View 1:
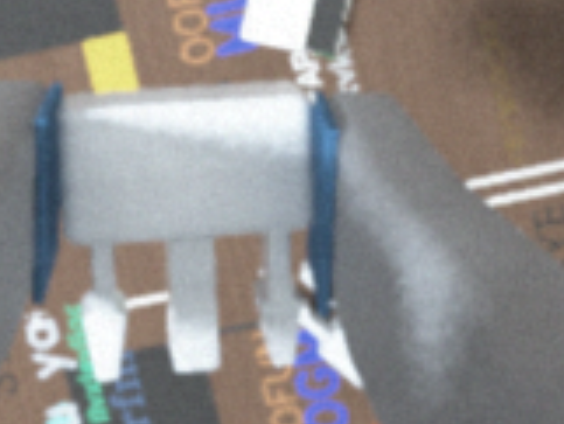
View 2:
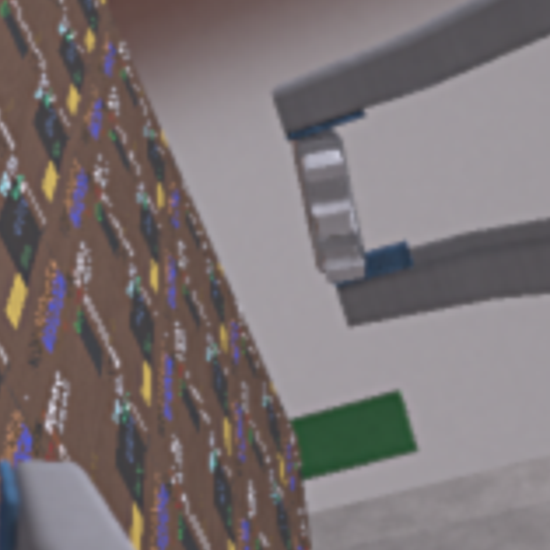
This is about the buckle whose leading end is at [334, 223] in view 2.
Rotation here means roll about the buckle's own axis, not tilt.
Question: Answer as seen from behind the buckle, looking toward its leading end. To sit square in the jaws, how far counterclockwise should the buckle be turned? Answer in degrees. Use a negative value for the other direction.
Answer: -6
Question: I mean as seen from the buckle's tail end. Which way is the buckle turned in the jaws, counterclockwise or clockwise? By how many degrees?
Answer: counterclockwise, 6°
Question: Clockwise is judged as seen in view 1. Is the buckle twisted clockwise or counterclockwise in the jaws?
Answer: counterclockwise
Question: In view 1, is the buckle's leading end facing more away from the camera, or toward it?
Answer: away
